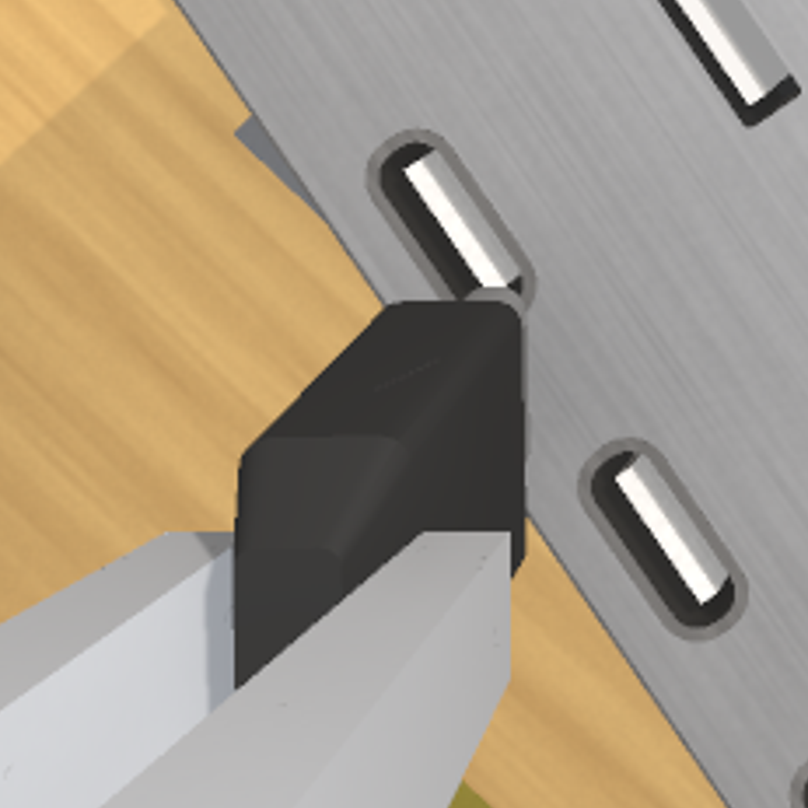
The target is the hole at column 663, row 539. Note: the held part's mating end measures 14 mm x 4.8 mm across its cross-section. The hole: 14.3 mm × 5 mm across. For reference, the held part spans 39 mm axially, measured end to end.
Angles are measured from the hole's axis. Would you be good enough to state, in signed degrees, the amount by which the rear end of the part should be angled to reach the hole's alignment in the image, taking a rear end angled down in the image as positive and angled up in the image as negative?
-4°

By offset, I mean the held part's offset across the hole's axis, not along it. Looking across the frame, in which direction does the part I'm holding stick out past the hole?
To the left.

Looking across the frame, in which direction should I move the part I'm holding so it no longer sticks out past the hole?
To the right.

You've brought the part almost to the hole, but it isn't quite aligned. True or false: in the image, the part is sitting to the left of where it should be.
True

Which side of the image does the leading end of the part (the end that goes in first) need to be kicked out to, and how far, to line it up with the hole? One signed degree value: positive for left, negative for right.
-3°

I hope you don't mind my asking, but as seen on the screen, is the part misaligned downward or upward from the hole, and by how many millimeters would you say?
Upward, 12 mm

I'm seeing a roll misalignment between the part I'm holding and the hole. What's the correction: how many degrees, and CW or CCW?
34° CCW

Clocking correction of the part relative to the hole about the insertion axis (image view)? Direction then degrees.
CCW 34 deg

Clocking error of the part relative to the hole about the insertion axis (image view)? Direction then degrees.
CW 34 deg
